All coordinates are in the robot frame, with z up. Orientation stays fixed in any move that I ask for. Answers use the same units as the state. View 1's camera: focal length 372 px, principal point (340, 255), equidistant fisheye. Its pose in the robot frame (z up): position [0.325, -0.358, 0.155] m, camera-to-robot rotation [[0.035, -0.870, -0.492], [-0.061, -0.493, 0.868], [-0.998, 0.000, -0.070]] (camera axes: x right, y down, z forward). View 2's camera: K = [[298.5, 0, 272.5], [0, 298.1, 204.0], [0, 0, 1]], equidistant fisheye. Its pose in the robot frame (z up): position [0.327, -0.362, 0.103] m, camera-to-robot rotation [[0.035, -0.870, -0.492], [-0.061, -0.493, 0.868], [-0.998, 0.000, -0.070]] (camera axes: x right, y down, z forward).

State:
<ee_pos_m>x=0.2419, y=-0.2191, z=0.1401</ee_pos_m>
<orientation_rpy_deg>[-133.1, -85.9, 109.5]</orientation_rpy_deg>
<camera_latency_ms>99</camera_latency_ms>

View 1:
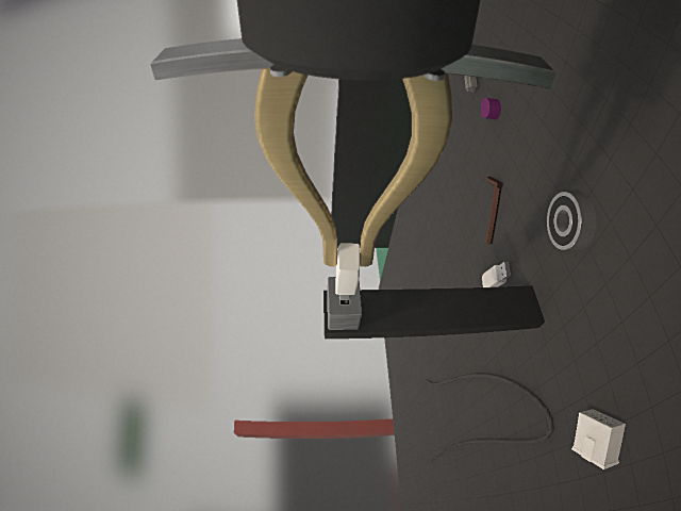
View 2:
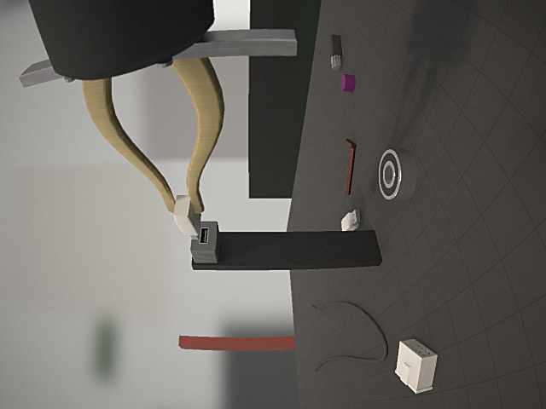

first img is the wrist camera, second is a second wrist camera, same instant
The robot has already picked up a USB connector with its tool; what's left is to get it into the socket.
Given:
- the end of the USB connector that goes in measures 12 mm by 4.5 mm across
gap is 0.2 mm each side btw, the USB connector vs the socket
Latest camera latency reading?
99 ms
